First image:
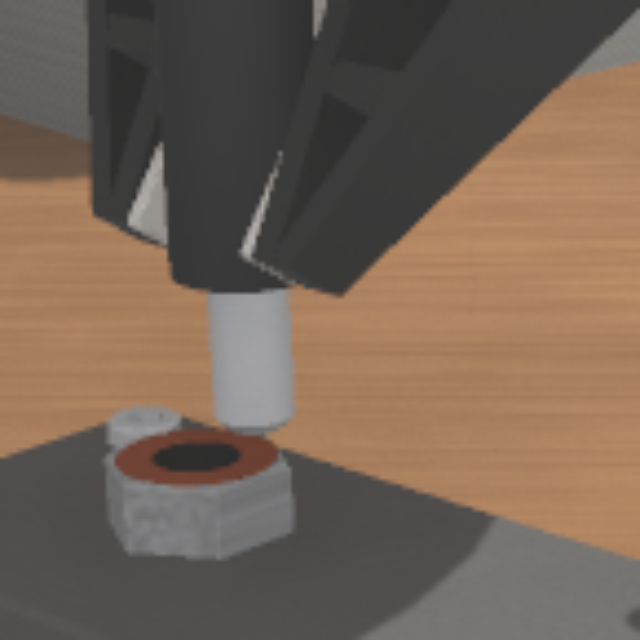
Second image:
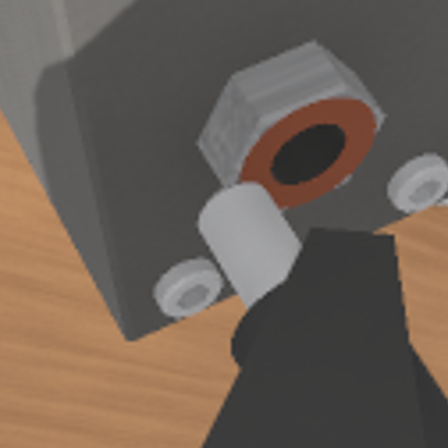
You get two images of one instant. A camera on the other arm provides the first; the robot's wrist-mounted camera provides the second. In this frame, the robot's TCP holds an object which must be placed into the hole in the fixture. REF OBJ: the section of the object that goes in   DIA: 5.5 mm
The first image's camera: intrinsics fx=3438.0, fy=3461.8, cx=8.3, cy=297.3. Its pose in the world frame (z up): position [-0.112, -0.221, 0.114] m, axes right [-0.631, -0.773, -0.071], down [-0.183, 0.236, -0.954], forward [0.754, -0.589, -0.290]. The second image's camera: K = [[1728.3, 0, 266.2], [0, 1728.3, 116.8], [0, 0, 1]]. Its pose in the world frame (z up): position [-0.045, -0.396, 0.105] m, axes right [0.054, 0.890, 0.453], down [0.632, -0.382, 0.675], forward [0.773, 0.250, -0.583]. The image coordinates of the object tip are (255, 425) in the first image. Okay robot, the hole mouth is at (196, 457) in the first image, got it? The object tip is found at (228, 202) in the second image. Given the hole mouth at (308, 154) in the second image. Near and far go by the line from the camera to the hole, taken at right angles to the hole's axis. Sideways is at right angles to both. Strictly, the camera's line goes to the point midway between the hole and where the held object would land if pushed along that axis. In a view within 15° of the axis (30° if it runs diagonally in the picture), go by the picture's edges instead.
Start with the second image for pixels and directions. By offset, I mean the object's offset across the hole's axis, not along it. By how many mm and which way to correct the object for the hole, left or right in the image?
7 mm right

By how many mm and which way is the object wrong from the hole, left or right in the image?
7 mm left
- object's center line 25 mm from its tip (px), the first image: (236, 66)
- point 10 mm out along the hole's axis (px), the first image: (188, 313)
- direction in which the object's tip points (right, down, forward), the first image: [0.07, 0.95, 0.29]
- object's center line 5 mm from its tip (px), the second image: (259, 253)
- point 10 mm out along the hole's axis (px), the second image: (377, 255)
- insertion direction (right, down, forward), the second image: [-0.45, -0.67, 0.58]
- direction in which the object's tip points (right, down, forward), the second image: [-0.45, -0.67, 0.58]
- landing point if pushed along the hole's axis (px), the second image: (227, 201)
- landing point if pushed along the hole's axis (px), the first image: (255, 427)

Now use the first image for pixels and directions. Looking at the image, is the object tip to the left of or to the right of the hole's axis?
right

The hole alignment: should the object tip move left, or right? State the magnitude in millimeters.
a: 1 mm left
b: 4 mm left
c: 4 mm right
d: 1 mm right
b
